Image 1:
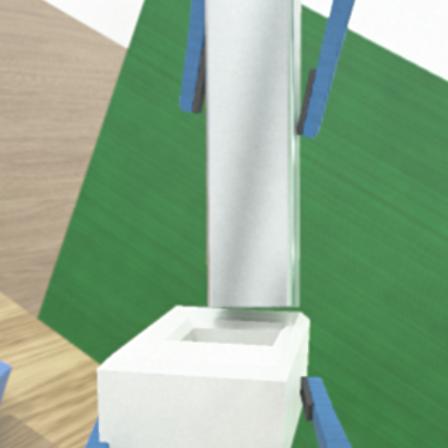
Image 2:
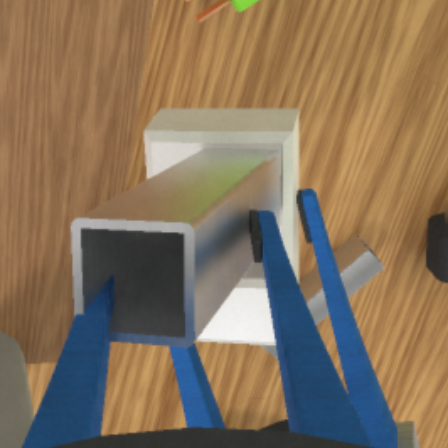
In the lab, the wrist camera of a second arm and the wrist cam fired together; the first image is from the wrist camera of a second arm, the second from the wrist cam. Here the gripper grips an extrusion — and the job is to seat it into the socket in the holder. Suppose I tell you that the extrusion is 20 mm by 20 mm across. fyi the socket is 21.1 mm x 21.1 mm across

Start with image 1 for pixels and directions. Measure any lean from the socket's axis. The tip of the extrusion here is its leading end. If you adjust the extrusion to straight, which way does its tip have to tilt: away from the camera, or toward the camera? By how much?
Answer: Away from the camera, 11 degrees

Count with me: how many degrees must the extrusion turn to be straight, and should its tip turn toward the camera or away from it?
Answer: 11 degrees, away from the camera.

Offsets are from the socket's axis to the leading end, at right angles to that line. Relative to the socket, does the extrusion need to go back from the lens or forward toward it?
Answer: Forward toward the lens, 15 mm.

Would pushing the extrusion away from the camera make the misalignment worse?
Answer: Yes

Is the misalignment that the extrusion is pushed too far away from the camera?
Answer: Yes

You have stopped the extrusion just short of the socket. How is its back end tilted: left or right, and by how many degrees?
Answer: Left, 2°

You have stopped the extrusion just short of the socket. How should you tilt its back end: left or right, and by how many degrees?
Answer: Right, 2°

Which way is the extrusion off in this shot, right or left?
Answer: It's off to the right.

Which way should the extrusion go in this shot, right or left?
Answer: It should go left.
